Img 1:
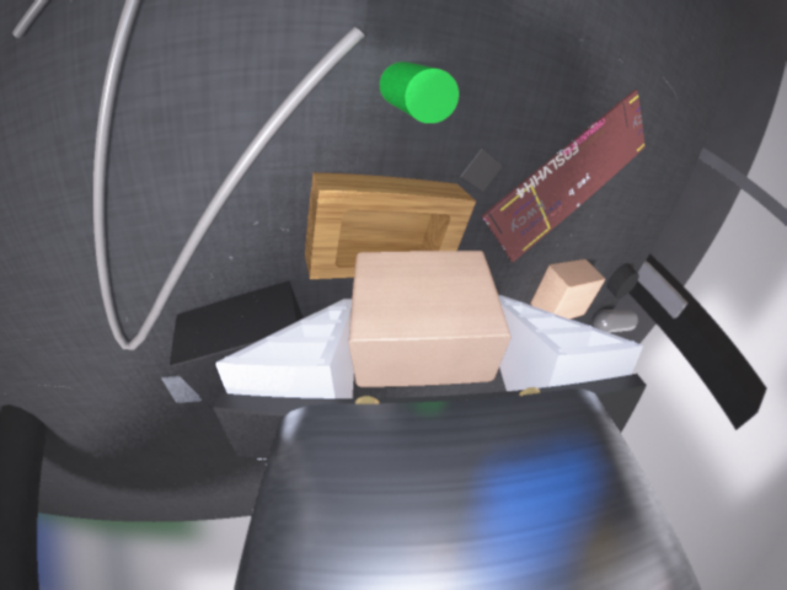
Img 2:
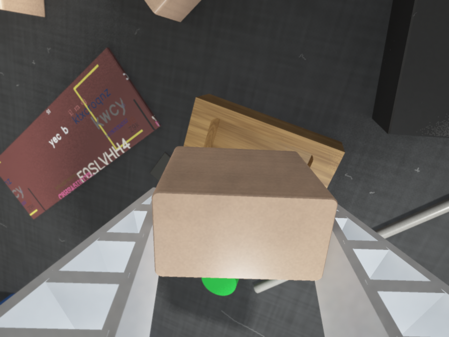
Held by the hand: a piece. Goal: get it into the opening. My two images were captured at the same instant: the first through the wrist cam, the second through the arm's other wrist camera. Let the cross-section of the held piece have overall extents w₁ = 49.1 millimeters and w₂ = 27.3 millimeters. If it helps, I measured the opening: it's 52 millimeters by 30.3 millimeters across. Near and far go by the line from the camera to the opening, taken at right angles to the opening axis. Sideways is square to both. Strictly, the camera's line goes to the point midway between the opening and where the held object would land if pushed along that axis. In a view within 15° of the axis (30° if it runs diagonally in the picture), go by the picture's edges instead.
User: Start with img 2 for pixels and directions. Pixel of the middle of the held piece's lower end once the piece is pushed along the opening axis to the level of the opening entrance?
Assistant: [248, 160]
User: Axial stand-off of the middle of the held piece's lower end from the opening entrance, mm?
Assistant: 26.7 mm
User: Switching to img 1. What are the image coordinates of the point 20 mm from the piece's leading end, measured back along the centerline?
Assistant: [424, 314]
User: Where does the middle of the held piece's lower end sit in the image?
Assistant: [419, 277]
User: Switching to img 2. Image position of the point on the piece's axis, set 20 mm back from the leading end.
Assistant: [237, 203]
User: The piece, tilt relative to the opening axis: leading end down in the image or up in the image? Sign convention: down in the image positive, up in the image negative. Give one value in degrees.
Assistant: -1
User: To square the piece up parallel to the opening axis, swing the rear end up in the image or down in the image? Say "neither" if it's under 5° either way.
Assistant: neither
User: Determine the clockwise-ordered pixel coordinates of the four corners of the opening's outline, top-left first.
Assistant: [212, 116], [315, 155], [290, 209], [197, 170]
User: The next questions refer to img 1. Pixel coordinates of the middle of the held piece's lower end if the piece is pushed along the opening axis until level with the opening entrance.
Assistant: [397, 241]
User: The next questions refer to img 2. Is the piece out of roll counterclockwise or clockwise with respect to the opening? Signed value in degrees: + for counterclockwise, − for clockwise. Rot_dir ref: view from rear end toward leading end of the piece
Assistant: +14
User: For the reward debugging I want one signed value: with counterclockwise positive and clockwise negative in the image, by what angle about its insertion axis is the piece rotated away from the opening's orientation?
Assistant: 14°
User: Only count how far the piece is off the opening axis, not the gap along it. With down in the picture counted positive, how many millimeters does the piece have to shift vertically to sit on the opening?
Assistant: 1.0 mm
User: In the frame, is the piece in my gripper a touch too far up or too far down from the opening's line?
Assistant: up
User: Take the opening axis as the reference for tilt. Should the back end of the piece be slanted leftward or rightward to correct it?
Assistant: It should be slanted leftward.
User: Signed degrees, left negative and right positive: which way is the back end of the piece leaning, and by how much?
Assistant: +18°
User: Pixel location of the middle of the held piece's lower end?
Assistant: [235, 180]
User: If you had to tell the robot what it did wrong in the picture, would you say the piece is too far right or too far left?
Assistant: I'd say it's too far left.
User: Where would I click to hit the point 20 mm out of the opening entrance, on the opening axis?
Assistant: [242, 177]
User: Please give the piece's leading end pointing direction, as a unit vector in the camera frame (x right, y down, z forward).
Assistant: [-0.02, -0.36, 0.93]
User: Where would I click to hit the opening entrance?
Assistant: [252, 163]
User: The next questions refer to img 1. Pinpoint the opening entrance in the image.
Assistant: [394, 240]
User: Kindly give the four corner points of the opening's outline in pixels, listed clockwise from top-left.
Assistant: [343, 209], [452, 214], [433, 265], [334, 268]
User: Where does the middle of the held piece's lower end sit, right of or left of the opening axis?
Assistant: right
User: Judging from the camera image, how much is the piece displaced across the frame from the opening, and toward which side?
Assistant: 1.2 mm toward the right
